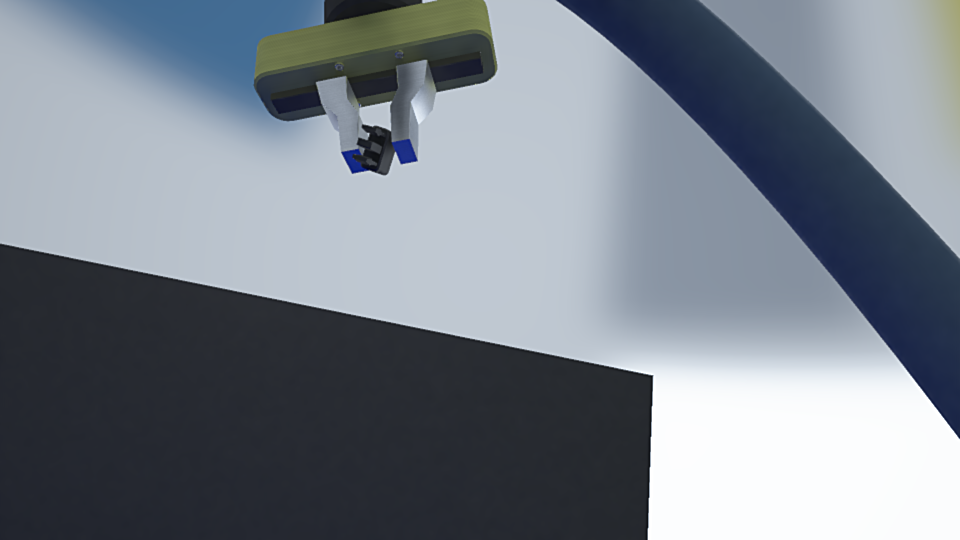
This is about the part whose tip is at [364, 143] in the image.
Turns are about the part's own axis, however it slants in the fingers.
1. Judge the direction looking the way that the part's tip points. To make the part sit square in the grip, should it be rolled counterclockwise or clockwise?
Clockwise

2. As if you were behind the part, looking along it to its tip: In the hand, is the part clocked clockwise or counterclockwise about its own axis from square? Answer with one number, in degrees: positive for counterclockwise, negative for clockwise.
28

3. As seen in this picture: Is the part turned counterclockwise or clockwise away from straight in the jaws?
Clockwise

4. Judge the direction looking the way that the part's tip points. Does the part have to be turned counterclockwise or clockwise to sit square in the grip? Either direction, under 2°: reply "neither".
Clockwise
